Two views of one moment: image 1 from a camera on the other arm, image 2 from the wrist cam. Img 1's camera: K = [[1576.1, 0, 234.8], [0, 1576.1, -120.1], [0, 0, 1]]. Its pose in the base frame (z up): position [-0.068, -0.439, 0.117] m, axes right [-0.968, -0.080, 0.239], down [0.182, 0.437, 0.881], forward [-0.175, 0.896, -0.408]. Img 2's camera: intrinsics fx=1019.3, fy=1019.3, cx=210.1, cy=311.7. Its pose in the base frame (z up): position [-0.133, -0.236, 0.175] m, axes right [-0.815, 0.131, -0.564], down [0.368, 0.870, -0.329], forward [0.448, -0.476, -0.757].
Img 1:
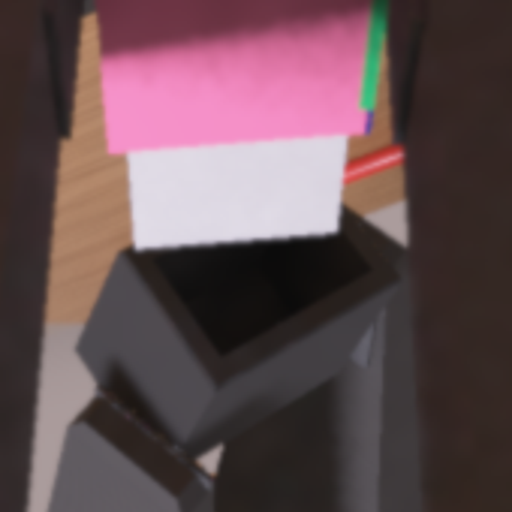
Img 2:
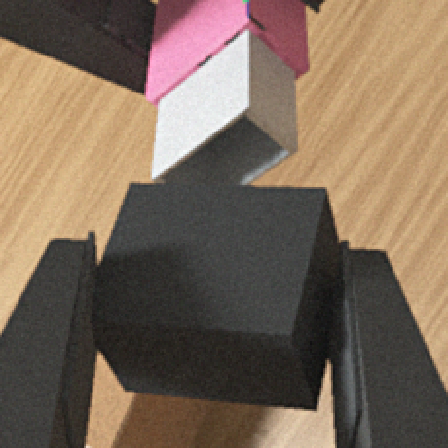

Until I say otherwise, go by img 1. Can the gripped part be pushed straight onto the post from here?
Not yet. Tilt the gripped part's tail end 16 degrees right and 4 degrees farther from the camera, pivoting on its leading end. Roll it 31 degrees counterclockwise, as seen from its tail end. Shift the gripped part 3.1 mm left. Then slide it straight on.
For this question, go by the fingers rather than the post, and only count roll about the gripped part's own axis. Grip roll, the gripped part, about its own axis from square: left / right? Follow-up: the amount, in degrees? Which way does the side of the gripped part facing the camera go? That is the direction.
16 degrees left
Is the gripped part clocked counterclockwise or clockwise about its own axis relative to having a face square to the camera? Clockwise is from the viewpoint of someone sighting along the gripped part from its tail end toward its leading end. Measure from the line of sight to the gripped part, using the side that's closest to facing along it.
counterclockwise
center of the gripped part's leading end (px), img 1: [264, 264]
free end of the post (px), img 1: [230, 191]
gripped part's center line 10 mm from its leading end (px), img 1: [233, 319]
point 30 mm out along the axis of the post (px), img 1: [228, 351]
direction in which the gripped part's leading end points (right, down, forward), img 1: [0.28, -0.68, -0.68]
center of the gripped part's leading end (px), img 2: [241, 226]
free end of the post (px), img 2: [223, 165]
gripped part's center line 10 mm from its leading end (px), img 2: [219, 299]
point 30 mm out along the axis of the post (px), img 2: [217, 355]
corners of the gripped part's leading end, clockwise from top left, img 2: [130, 180], [327, 185], [348, 271], [168, 261]
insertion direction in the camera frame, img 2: [0.03, -0.74, 0.67]
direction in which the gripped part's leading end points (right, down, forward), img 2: [0.24, -0.83, 0.51]
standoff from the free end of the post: 13.1 mm
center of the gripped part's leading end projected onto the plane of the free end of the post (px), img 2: [242, 151]
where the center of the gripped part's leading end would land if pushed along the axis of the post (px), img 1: [268, 189]
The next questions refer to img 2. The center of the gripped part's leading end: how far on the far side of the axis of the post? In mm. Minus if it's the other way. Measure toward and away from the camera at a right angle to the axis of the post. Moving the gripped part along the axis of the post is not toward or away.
-2.2
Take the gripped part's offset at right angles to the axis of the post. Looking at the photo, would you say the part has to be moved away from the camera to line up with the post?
Yes
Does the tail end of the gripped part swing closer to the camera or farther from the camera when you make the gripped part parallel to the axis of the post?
closer
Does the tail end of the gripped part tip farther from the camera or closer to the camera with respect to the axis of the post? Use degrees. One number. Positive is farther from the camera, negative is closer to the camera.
10
